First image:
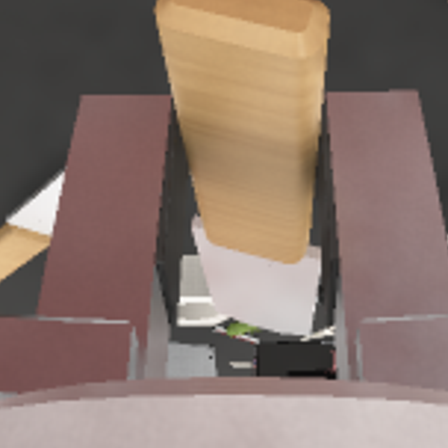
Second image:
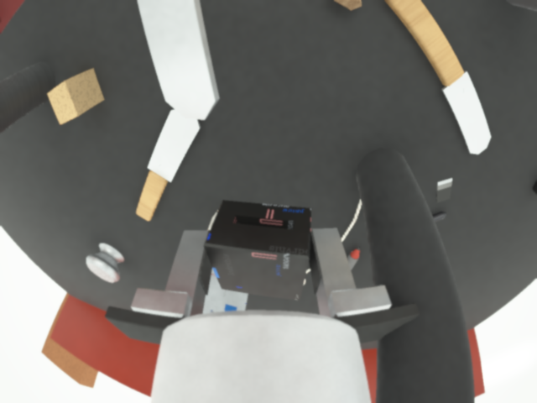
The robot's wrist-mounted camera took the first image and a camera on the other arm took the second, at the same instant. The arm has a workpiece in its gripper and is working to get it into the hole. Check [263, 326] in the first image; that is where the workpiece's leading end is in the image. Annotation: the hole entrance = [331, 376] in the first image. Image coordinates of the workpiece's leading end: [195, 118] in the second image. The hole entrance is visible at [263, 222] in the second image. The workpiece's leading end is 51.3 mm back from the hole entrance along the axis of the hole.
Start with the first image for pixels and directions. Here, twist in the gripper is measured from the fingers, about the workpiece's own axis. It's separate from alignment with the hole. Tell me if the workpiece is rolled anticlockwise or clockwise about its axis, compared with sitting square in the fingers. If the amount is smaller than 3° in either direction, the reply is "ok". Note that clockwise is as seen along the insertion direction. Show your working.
Across its tip, its midline runs from [245, 321] to [282, 331]
Square in the fingers, that would run from [244, 326] to [283, 326]
So it's rolled about 16° clockwise
=> clockwise
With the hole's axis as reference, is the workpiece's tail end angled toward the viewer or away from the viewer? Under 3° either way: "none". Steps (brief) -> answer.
If it were straight, the workpiece would be seen about 18° from end-on
It's seen about 13° from end-on
Its tail end leans 18 - 13 = 5° toward the viewer, so its tip points away from the viewer
=> toward
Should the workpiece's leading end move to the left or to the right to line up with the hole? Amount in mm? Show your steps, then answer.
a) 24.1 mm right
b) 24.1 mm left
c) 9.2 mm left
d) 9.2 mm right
Tip at [263, 326], hole at [331, 376]
Gap along the axis ≈ 51.3 mm
Pushed straight in, it lands at [257, 372]
Its miss has a component of 72.2 px to the left
Scale that way ≈ 2.99 px/mm
Offset = 72.2 / 2.99 = 24.1 mm
=> a
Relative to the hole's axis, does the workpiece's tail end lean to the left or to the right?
left
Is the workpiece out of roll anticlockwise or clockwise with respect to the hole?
clockwise
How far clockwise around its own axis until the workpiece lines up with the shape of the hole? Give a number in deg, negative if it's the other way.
-18
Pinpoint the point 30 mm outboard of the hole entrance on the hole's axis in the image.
[343, 352]
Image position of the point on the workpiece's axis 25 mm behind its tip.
[262, 303]
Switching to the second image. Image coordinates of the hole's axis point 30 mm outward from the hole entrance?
[260, 170]
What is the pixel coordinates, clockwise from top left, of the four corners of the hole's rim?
[235, 215], [294, 221], [293, 229], [232, 223]
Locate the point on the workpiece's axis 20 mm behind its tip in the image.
[181, 69]
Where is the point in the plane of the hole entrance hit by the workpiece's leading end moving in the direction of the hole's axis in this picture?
[216, 213]
